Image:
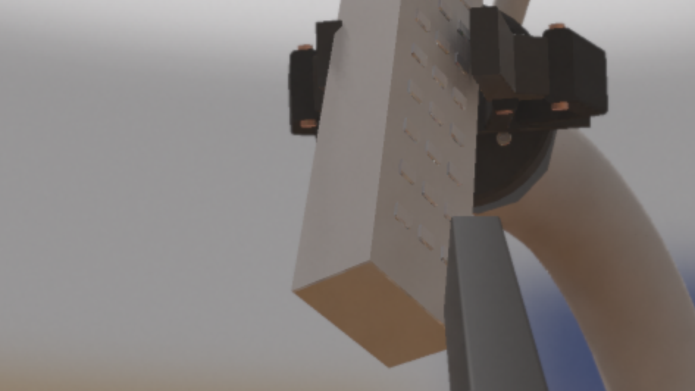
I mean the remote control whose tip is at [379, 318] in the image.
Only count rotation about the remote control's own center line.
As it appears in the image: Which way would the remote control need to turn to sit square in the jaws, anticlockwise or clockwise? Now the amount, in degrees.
clockwise, 28°
